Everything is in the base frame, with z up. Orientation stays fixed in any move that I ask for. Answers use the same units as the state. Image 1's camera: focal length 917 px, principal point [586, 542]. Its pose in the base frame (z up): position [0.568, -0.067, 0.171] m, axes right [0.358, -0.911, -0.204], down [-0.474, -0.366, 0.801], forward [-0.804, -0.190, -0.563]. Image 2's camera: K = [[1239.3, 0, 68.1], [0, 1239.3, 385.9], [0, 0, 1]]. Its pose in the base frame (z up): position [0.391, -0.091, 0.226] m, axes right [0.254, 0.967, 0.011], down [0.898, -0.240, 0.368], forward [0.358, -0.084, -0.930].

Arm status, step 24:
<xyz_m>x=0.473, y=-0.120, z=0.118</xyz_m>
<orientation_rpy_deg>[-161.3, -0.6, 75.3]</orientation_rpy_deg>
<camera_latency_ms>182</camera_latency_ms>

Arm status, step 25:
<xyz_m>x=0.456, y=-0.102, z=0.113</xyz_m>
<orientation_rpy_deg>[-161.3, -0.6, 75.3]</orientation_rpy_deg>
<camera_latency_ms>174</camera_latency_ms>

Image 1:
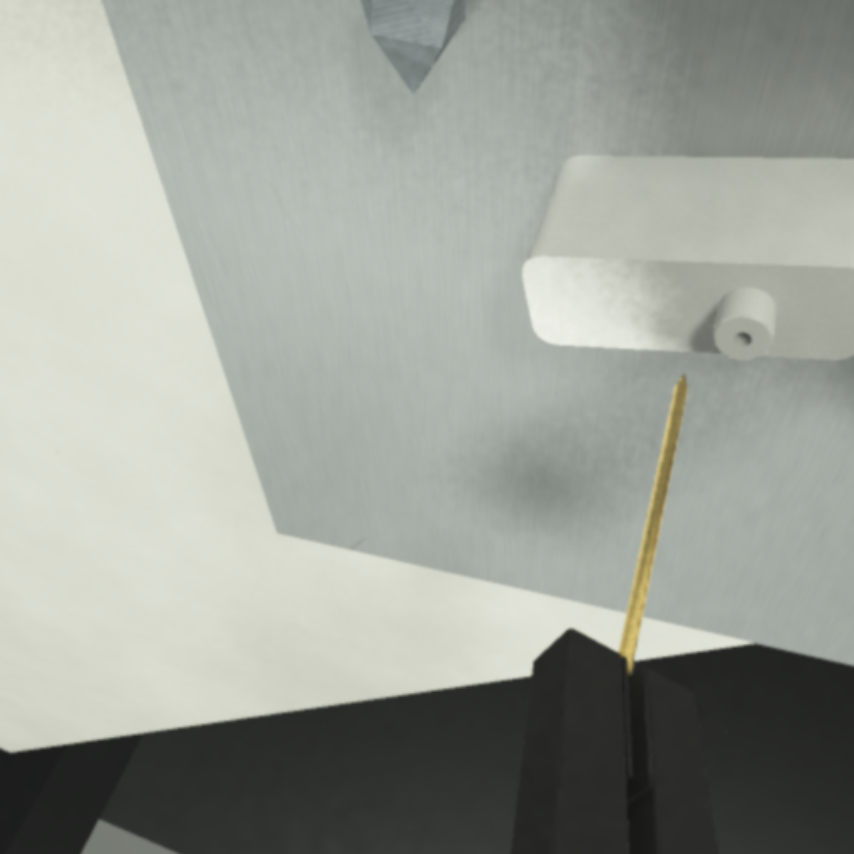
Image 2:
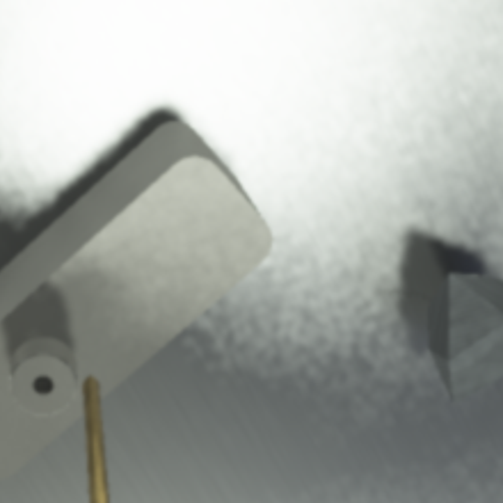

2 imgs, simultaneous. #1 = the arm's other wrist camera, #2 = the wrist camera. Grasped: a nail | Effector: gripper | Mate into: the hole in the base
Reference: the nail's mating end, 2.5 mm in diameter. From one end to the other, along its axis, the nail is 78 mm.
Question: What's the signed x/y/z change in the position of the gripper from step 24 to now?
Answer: x=-0.017, y=0.018, z=-0.005
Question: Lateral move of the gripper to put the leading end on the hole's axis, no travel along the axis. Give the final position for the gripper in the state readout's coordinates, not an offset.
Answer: x=0.460, y=-0.110, z=0.113
